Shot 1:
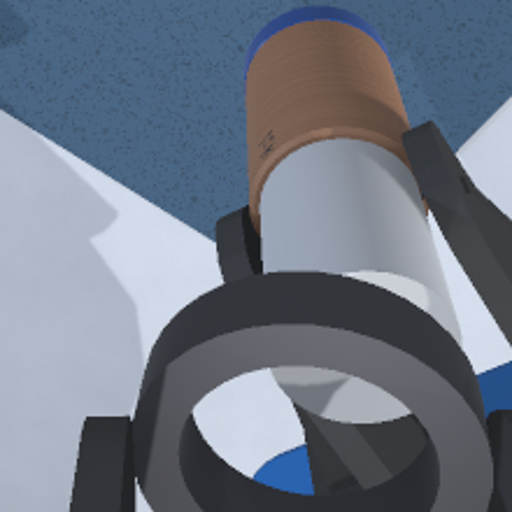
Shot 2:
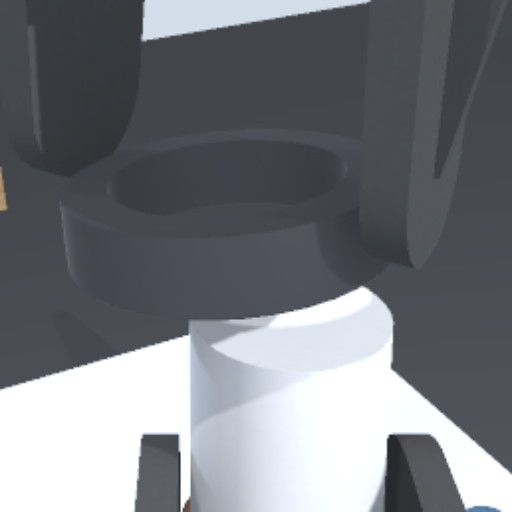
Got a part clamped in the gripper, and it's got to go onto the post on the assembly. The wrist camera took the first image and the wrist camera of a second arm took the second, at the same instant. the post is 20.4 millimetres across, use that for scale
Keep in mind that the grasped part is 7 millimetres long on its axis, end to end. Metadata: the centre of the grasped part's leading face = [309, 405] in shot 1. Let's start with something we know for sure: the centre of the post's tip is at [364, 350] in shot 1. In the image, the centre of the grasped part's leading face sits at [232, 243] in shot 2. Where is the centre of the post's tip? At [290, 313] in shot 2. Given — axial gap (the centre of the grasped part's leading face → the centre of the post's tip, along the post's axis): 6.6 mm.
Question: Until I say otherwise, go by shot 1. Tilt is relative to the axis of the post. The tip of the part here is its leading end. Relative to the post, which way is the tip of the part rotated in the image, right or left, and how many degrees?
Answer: Right, 6.1 degrees

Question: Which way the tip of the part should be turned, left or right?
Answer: It should be turned to the left.

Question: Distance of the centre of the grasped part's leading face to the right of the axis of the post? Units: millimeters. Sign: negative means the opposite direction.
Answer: -6.3

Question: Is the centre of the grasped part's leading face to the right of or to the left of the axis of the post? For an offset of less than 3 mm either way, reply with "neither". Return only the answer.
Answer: left
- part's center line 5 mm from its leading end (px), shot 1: [307, 446]
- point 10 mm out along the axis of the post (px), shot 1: [377, 426]
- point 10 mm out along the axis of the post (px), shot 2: [292, 221]
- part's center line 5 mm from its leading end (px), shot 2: [228, 197]
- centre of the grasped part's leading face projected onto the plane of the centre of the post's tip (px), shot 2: [231, 302]
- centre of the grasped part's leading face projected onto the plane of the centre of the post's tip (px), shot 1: [304, 356]

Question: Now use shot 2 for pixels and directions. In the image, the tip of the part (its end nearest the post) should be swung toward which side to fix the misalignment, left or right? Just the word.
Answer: left

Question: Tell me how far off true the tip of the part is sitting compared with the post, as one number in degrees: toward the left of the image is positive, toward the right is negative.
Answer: -5.6°

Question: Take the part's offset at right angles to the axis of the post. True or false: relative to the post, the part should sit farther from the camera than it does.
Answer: False

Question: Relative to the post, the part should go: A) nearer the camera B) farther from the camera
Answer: A
